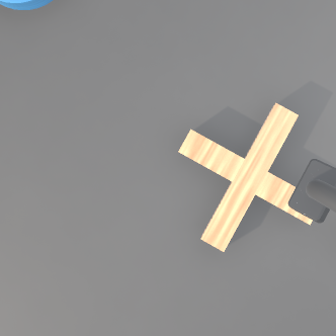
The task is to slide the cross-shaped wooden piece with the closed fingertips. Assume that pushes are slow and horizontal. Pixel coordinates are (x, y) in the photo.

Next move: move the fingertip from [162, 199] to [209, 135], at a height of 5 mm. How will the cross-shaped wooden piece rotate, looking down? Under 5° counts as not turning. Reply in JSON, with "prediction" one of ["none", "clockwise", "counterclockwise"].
{"prediction": "clockwise"}

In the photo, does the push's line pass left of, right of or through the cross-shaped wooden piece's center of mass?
Left of it

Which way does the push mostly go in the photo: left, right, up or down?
up
